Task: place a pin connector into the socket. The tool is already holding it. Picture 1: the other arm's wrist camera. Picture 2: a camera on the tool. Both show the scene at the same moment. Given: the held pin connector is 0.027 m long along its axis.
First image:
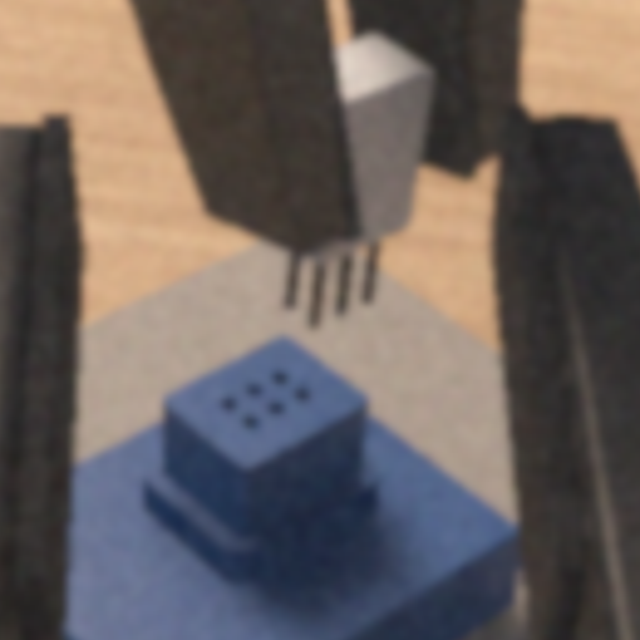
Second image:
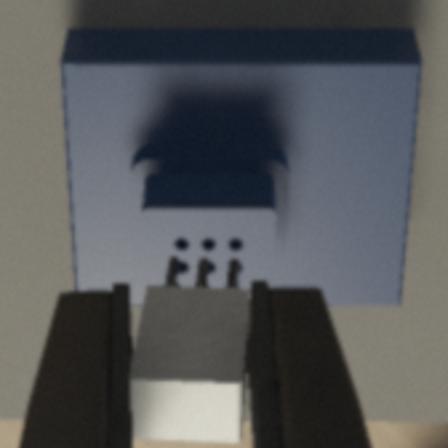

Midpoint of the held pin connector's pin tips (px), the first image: x=328, y=303
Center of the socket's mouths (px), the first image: x=266, y=398
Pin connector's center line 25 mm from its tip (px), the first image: x=356, y=84
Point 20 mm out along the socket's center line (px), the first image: x=274, y=245
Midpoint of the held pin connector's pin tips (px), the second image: x=204, y=274
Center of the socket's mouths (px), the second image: x=208, y=256
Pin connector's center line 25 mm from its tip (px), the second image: x=187, y=400
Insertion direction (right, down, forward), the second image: [0.02, -0.57, 0.82]
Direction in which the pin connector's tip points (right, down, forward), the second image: [0.08, -0.56, 0.82]
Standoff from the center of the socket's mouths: 17.5 mm
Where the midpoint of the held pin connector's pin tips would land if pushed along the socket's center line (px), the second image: x=206, y=202
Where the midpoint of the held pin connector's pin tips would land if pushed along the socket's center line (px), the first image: x=318, y=437
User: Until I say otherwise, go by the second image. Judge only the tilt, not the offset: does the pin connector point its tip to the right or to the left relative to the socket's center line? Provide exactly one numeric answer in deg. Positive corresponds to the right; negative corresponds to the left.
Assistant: 3.3
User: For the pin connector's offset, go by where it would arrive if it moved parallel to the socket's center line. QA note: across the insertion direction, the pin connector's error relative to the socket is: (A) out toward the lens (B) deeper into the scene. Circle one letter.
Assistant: A
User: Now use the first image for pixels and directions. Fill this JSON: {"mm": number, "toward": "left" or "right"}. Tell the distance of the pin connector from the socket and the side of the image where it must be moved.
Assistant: {"mm": 5.7, "toward": "left"}
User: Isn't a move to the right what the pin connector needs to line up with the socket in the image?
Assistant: No
